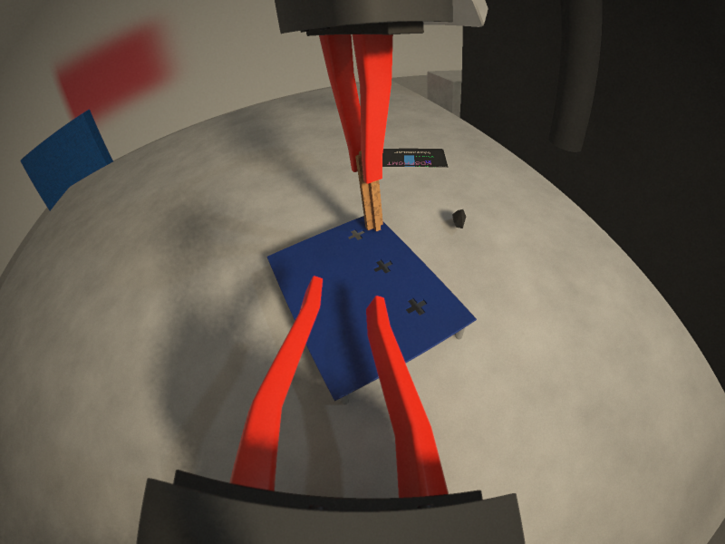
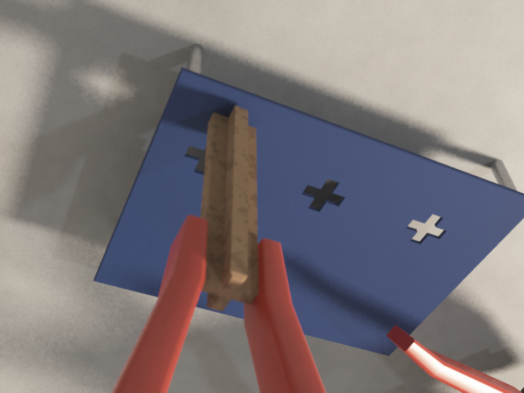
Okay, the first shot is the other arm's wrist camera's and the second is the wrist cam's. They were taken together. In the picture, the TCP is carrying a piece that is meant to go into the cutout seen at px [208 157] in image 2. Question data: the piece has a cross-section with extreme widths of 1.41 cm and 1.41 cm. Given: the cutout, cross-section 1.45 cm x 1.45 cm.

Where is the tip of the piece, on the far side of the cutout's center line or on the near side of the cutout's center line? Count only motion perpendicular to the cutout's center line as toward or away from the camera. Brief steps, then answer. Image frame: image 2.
Image 2: leading end at [232, 123], cutout at [208, 157]
Image 1: leading end at [374, 226], cutout at [356, 234]
Let g be the gap along the axis, d the offset away from image 2's camera, and s the offset to the right in image 2
s ≈ 7.2 mm
In image 2 it looks -10.8 mm out along the axis: 0.62 g + 0.79 d - 0.02 s = -10.8
In image 1 it looks 4.0 mm out along the axis: 0.76 g - 0.44 d - 0.48 s = 4.0
Solving: g = 1.4 mm, d = -14.6 mm
So: near side
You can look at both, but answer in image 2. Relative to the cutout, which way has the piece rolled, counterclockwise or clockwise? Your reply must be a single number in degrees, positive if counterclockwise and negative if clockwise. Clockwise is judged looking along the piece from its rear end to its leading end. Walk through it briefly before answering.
Across its leading end, its midline runs from [213, 116] to [250, 130]
Matched to the cutout, that would run from [213, 117] to [250, 130]
So it's rolled about 1° clockwise
So: -1
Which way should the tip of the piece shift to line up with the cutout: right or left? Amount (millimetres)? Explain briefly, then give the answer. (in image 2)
Leading end at [232, 123], cutout at [208, 157]
Gap along the axis ≈ 1.3 mm
Pushed straight in, it lands at [232, 121]
Its miss has a component of 23.0 px right
Scale that way ≈ 3.19 px/mm
Offset = 23.0 / 3.19 = 7.2 mm
So: left, 7.2 mm
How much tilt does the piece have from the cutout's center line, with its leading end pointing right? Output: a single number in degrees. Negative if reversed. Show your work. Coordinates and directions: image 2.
Leading end at [232, 123]
50 mm back along its center line: [228, 242]
If it were straight, that would be at [231, 240]
The difference has a component of 3.2 px left
At about 4.05 px/mm, that's 3.2 / 4.05 = 0.8 mm
Its rear end leans asin(0.8 / 50) = 1° that way, so its leading end points right
So: 1
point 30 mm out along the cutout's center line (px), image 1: [351, 204]
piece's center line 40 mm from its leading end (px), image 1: [369, 185]
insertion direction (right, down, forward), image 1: [0.09, 0.67, 0.74]
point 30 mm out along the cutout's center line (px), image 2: [204, 222]
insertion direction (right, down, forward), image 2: [-0.03, -0.66, 0.75]
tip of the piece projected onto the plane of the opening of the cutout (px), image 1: [374, 228]
